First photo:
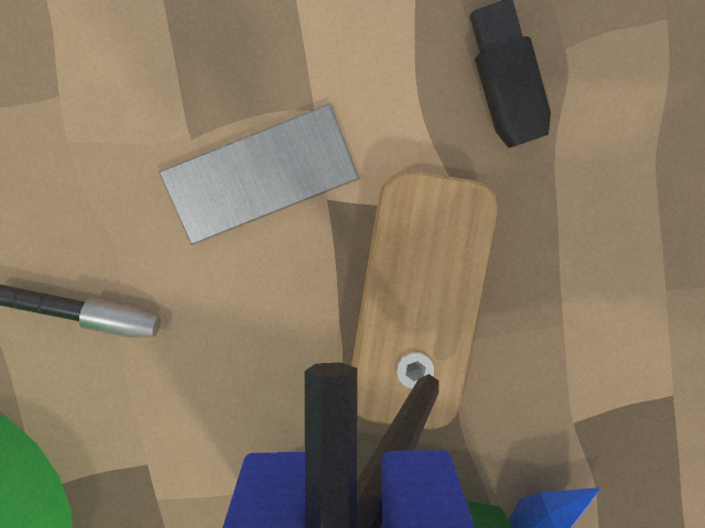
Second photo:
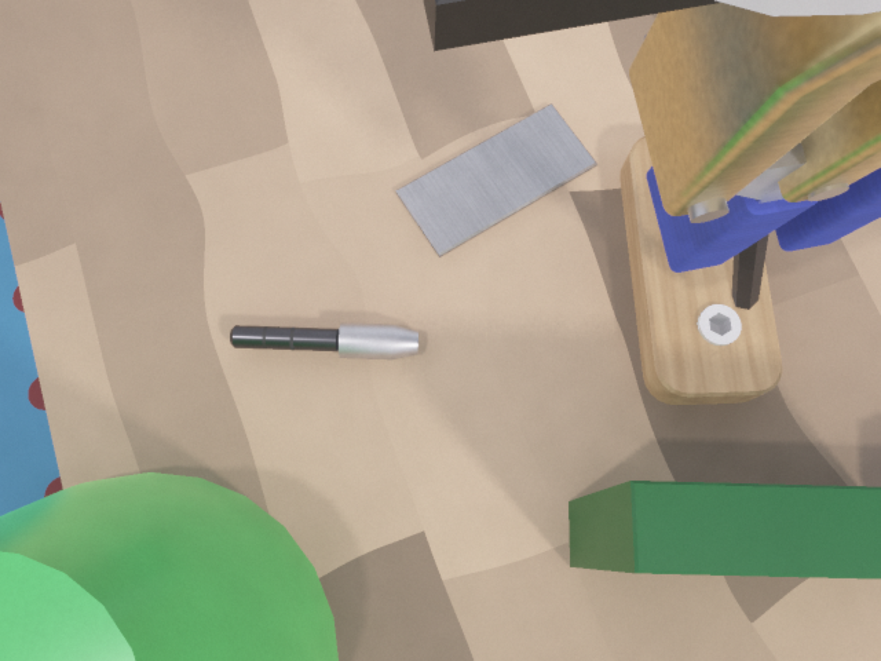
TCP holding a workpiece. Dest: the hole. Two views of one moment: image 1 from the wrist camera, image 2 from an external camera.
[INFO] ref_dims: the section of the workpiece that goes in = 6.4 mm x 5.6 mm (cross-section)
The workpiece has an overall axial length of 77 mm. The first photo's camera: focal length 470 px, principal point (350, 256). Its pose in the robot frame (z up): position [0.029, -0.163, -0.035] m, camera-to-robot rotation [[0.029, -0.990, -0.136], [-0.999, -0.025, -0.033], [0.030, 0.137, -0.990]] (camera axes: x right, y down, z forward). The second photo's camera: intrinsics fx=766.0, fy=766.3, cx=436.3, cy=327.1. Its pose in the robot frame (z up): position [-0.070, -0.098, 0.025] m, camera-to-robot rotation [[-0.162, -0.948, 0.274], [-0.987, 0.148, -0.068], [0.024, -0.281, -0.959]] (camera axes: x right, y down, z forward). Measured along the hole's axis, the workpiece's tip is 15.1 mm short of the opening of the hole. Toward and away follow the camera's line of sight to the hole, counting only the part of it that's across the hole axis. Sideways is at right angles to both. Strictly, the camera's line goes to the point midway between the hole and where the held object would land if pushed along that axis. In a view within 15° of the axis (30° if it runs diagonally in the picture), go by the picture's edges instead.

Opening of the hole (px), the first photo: (415, 371)
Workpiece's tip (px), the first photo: (429, 384)
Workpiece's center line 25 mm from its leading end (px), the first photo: (410, 420)
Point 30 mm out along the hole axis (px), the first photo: (436, 418)
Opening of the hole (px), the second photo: (720, 324)
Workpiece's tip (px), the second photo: (744, 298)
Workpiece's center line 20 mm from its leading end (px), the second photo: (747, 272)
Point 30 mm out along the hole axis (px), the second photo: (769, 287)
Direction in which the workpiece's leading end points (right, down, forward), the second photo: [0.33, 0.27, 0.90]
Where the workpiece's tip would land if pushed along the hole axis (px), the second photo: (722, 316)
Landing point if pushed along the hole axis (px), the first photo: (419, 364)
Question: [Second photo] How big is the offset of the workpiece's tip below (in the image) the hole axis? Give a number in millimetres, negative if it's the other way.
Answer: -2
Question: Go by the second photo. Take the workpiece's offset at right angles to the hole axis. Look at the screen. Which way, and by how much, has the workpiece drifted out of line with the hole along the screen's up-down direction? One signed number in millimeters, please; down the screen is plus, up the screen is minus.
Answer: -2 mm
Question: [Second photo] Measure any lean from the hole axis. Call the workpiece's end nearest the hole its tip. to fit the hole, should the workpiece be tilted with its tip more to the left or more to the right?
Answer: left
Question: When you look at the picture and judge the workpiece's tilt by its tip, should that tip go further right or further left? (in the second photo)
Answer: The tip should go further left.
